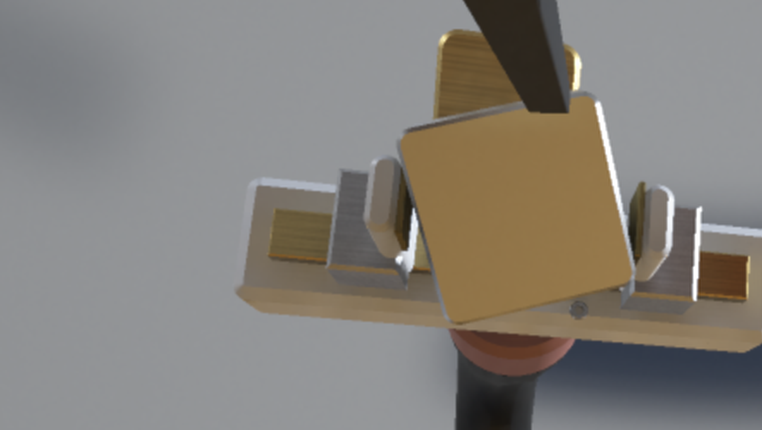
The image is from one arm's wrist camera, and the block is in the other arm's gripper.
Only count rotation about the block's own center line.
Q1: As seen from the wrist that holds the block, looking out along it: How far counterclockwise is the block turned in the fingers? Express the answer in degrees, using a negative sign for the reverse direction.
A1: -19
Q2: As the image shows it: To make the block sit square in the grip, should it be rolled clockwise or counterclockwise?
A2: clockwise
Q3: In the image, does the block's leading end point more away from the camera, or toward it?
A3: toward
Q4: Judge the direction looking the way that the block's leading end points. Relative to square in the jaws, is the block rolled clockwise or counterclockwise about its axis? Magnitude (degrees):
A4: 19° clockwise
